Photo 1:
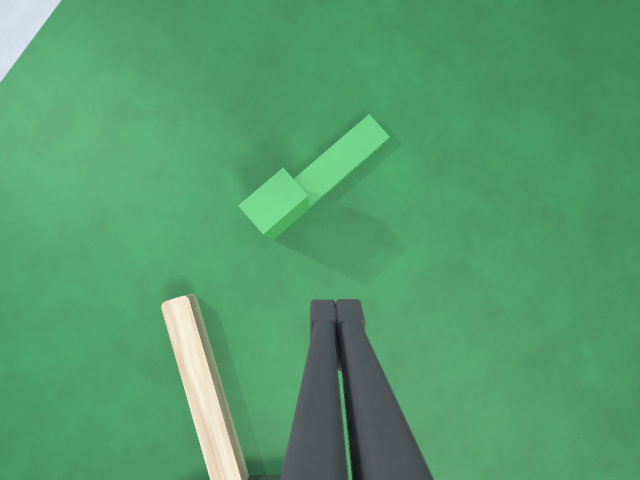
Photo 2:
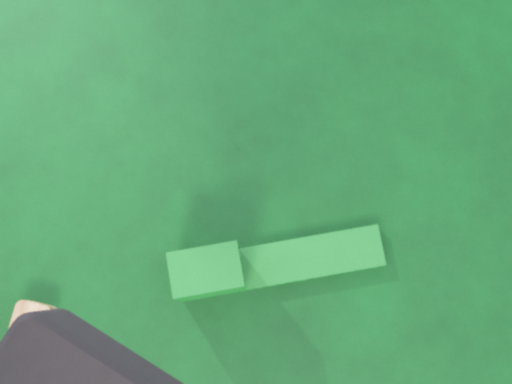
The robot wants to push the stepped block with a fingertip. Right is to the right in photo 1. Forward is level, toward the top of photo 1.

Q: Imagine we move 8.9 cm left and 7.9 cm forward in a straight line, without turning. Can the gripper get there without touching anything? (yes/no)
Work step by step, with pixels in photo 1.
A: Path of the gripper's tip: (335, 323) to (105, 118)
Height above the table: 19.2 cm to 19.2 cm
Nothing is in the way.
Answer: yes
